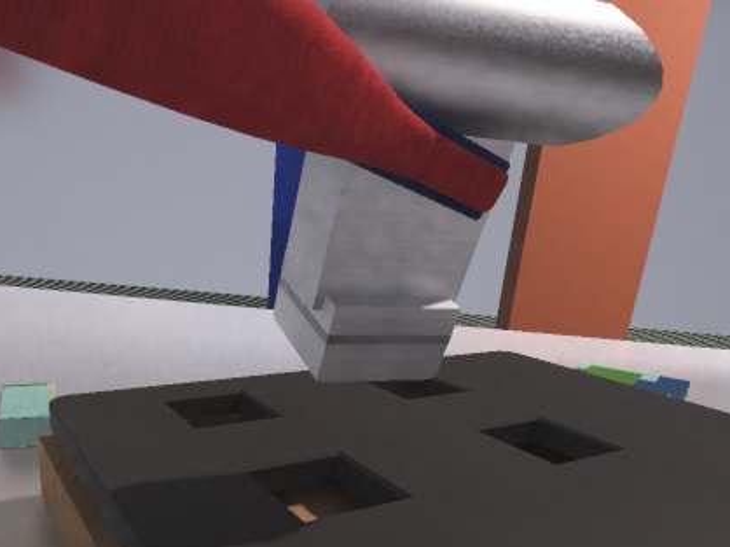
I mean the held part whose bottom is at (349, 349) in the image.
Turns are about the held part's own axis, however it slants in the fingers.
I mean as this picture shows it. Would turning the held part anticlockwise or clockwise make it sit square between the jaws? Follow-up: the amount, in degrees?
9.0° anticlockwise

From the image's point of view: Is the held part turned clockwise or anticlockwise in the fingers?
Clockwise

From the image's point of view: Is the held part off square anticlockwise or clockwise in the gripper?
Clockwise

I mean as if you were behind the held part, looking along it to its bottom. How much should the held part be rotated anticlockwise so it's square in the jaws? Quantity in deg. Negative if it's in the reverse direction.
9.0
